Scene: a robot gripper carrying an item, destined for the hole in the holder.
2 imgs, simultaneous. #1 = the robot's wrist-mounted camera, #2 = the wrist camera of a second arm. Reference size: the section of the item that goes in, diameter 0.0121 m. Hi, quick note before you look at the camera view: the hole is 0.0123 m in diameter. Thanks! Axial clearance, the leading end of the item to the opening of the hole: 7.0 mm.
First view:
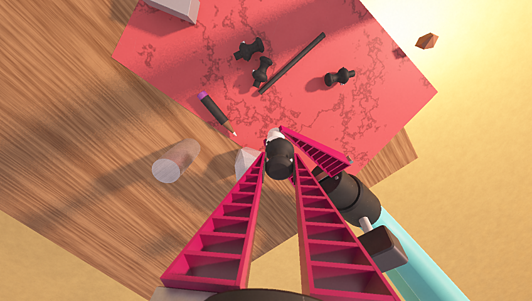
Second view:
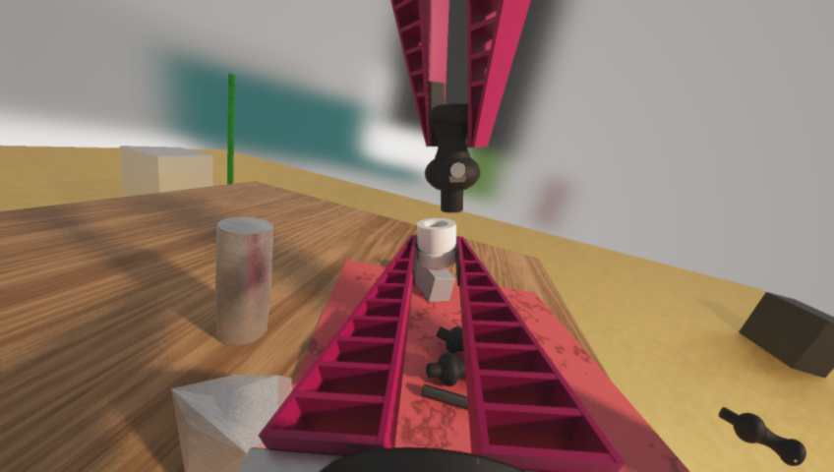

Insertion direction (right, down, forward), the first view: [0.09, -0.50, 0.86]
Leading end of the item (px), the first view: [280, 141]
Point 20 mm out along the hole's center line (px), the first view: [274, 153]
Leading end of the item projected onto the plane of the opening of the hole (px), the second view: [451, 222]
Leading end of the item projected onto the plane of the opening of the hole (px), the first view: [280, 139]
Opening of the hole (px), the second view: [436, 223]
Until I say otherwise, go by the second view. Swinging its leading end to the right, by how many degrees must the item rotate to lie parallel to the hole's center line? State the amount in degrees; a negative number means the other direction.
0
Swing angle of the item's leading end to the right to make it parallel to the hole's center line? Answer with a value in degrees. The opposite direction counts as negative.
0
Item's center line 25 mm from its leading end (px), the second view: [452, 163]
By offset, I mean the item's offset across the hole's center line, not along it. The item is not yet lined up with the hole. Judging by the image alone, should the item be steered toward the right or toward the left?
Toward the left
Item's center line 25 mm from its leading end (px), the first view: [279, 154]
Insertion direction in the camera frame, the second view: [0.03, 0.95, 0.32]
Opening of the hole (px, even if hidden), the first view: [275, 144]
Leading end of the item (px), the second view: [451, 210]
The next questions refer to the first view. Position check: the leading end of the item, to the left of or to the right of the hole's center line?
Right
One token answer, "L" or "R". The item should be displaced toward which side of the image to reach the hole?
L
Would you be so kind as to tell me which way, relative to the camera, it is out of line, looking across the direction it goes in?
Toward the camera
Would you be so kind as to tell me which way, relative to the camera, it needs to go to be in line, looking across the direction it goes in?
Away from the camera
